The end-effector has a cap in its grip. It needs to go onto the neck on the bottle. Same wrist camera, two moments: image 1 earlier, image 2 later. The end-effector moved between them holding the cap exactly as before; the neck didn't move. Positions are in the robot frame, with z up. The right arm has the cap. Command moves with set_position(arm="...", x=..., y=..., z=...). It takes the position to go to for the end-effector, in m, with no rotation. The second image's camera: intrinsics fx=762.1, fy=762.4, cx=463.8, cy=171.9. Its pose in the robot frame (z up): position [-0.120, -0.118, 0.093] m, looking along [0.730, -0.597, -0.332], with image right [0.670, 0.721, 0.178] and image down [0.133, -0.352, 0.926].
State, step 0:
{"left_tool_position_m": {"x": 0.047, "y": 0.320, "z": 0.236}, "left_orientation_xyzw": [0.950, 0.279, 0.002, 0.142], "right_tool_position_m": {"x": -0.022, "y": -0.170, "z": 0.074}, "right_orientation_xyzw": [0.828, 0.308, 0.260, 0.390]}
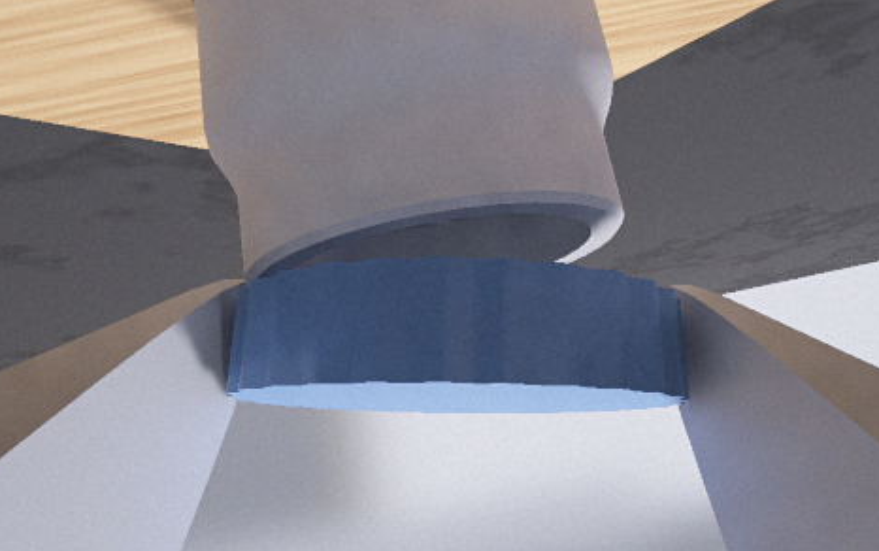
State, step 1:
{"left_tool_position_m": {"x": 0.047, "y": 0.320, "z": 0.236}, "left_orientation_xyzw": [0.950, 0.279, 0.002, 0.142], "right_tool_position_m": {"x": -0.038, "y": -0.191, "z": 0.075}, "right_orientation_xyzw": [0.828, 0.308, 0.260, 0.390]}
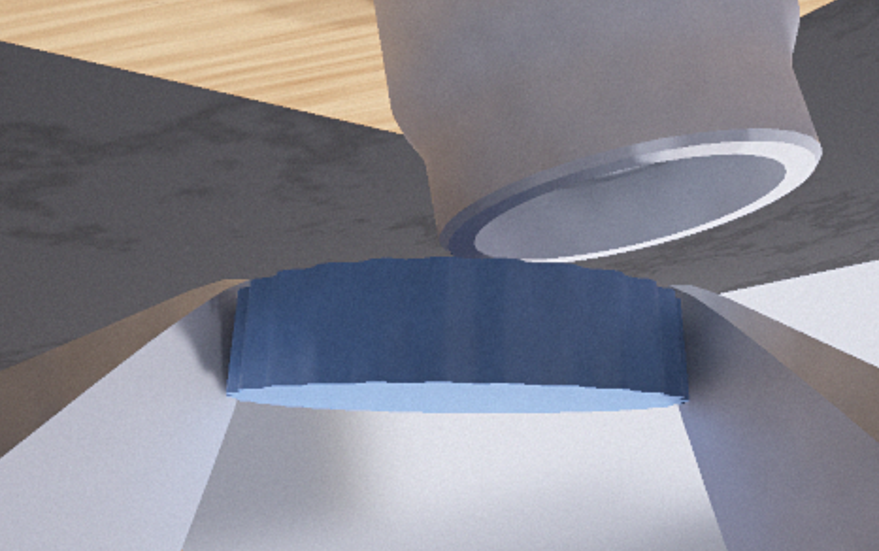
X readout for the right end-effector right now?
-0.038
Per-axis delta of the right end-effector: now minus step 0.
{"x": -0.016, "y": -0.021, "z": 0.001}
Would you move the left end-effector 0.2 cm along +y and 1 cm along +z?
set_position(arm="left", x=0.047, y=0.322, z=0.246)
